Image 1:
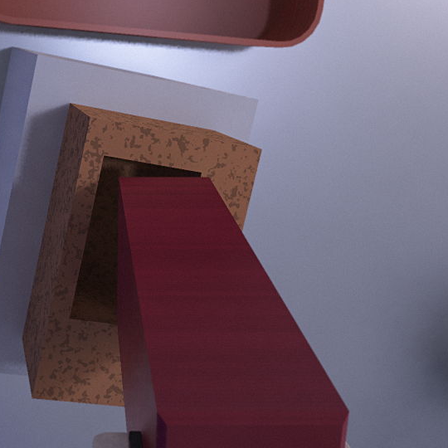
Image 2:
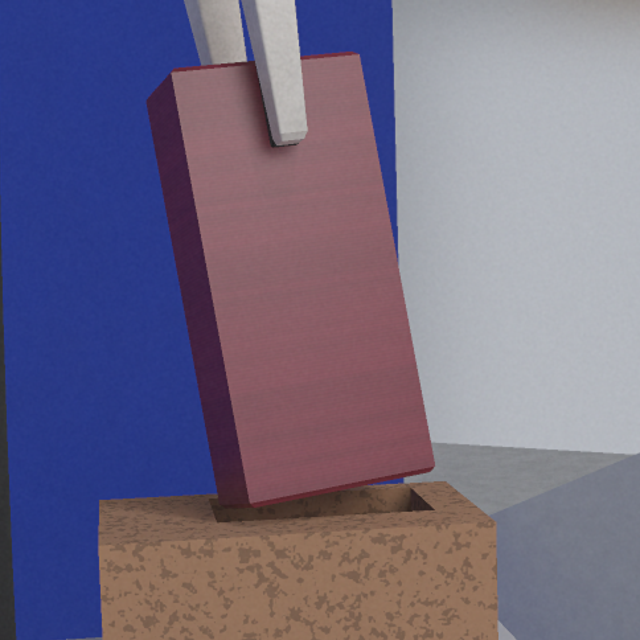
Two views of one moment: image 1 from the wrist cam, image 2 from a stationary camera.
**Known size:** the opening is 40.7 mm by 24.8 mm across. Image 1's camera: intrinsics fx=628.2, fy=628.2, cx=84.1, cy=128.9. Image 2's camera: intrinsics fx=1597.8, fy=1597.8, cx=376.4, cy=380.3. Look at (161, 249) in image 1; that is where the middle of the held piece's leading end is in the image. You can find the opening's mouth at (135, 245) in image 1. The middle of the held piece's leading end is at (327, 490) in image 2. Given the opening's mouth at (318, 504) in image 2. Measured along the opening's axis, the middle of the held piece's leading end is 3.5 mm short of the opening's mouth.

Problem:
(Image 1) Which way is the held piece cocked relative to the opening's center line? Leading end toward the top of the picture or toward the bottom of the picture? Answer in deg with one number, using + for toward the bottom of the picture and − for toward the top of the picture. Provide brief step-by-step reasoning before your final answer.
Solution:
Leading end at (161, 249)
50 mm back along its center line: (197, 383)
If it were straight, that would be at (252, 353)
The difference has a component of 28.6 px toward the bottom of the picture
At about 5.8 px/mm, that's 28.6 / 5.8 = 4.9 mm
Its tail end leans asin(4.9 / 50) = 6° that way, so its leading end points toward the top of the picture
Answer: -6

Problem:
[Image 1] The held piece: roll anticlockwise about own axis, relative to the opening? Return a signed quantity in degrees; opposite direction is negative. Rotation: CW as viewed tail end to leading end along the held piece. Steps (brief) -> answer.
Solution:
Across its leading end, its midline runs from (121, 249) to (200, 249)
Matched to the opening, that would run from (122, 241) to (199, 256)
So it's rolled about 12° anticlockwise
Answer: 12

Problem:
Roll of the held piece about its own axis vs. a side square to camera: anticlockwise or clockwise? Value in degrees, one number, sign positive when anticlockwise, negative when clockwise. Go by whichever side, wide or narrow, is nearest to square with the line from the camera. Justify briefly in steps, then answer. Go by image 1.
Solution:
Across its leading end, its midline runs from (121, 249) to (200, 249)
Square to the camera, that would run from (122, 258) to (199, 239)
So it's rolled about 16° clockwise
Answer: -16

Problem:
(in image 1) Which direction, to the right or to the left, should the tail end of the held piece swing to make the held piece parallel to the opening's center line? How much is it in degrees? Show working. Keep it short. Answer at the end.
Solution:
Leading end at (161, 249)
50 mm back along its center line: (197, 383)
If it were straight, that would be at (252, 353)
The difference has a component of 52.0 px to the left
At about 5.91 px/mm, that's 52.0 / 5.91 = 8.8 mm
Its tail end leans asin(8.8 / 50) = 10° that way, so its leading end points to the right
Answer: 10° right

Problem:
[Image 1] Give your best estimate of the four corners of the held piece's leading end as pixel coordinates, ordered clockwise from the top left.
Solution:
(122, 179), (204, 179), (197, 314), (120, 314)

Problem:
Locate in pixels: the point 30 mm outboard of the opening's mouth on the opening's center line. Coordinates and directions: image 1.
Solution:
(174, 295)

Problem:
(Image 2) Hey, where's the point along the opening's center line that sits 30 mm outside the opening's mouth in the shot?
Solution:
(313, 348)

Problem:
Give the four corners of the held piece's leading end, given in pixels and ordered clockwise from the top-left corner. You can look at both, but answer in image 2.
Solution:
(226, 508), (393, 475), (429, 472), (254, 507)

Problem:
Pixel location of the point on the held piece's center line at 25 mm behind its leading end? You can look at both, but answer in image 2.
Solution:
(303, 360)

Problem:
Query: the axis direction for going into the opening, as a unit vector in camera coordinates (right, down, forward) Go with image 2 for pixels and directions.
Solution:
[0.03, 0.99, 0.11]

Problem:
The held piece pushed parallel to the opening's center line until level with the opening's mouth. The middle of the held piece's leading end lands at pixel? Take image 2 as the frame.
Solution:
(327, 508)

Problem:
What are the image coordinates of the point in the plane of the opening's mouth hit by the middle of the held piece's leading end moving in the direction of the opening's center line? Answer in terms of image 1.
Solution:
(156, 244)

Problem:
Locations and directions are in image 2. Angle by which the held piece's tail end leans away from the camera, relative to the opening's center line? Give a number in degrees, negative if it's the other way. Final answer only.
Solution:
8

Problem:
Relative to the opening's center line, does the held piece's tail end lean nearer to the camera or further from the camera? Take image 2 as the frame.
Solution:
Further
